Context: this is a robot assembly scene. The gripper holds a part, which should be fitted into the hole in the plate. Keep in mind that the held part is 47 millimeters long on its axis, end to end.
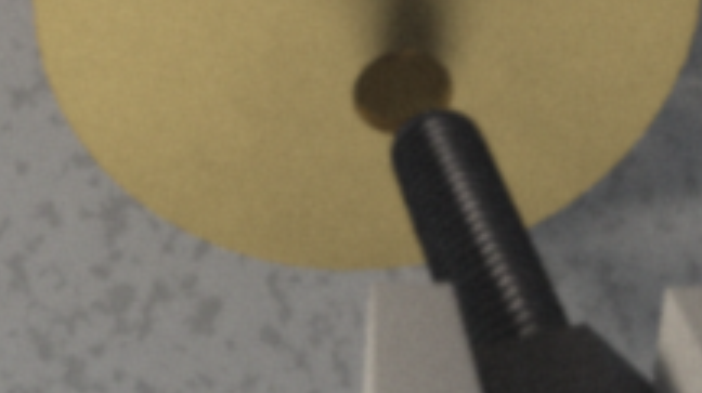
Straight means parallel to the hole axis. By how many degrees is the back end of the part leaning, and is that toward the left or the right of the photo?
5°, toward the right.
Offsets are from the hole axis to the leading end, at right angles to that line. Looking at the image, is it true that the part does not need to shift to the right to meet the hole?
Yes
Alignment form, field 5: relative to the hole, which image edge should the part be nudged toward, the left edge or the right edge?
Left edge
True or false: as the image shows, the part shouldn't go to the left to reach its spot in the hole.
False
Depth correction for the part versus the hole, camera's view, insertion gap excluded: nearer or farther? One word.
nearer
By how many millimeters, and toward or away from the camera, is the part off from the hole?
0.7 mm away from the camera.
